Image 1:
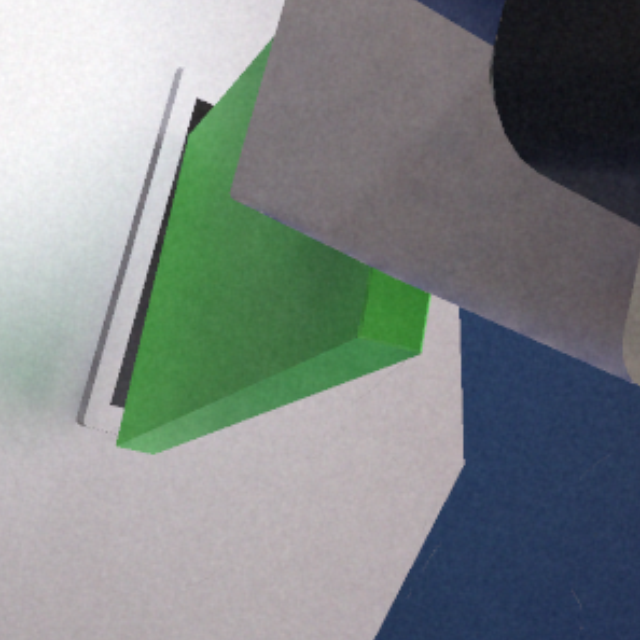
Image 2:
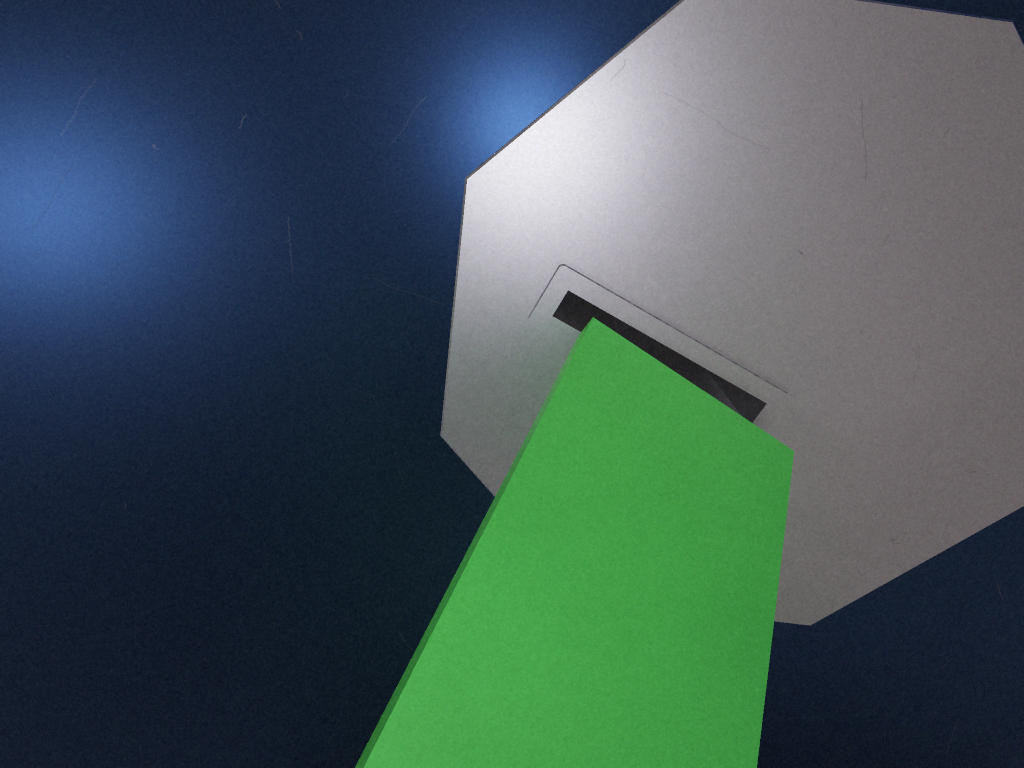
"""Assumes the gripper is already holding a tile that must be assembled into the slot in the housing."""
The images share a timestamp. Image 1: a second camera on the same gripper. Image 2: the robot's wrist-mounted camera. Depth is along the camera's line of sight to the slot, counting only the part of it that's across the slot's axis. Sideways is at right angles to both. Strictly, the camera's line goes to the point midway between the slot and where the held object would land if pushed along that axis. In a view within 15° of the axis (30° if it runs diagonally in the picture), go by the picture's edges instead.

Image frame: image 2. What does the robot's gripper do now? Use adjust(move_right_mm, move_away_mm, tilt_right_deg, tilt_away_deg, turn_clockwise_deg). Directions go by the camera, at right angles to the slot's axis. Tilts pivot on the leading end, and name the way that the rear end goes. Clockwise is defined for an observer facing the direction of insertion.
adjust(-0.8, -5.4, 29, -6, -1)
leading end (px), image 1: [171, 289]
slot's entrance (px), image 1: [169, 252]
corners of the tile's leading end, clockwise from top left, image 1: [188, 135], [223, 145], [153, 454], [115, 446]
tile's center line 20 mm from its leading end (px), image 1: [209, 259]
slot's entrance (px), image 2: [661, 360]
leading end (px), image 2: [686, 391]
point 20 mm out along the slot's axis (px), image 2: [686, 402]
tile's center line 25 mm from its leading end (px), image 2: [654, 498]
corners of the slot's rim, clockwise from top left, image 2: [568, 290], [766, 403], [749, 426], [552, 316]
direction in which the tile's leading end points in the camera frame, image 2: [0.36, -0.62, 0.69]
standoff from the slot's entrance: 4.8 mm
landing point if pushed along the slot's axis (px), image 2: [680, 382]
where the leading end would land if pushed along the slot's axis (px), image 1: [148, 286]
